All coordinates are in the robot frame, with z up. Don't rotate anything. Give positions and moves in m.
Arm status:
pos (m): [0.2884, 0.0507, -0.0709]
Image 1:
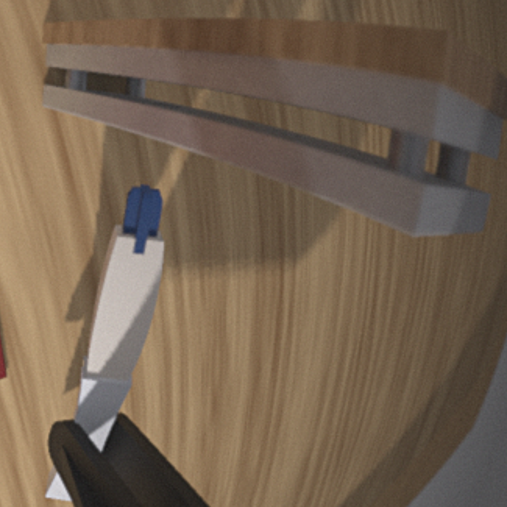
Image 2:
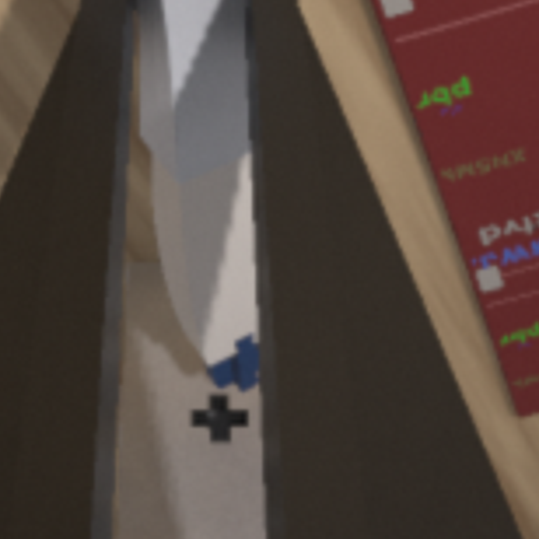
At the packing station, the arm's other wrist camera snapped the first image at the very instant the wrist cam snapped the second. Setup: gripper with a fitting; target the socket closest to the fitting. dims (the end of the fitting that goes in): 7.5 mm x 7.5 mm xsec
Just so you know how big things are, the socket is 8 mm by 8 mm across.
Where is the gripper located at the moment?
[0.2884, 0.0507, -0.0709]
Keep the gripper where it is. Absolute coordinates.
[0.2884, 0.0507, -0.0709]
